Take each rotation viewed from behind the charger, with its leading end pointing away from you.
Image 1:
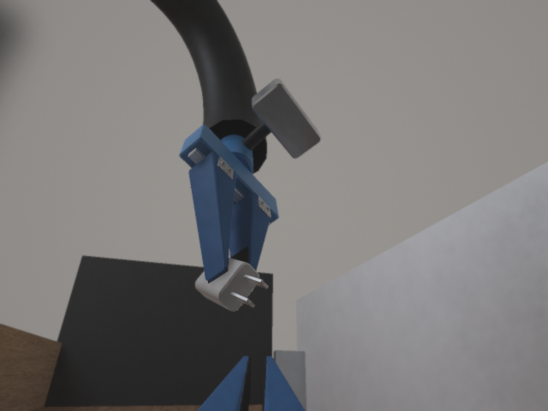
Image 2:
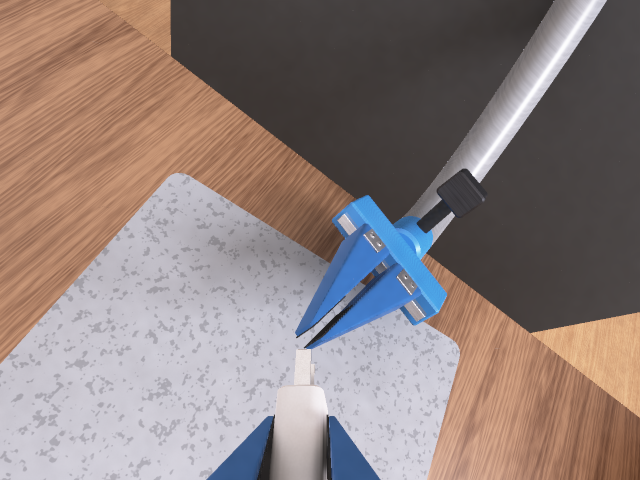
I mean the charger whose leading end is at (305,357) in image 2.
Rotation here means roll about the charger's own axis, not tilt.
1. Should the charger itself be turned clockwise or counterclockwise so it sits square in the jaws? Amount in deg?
clockwise, 6°
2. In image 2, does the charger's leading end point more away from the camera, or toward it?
away
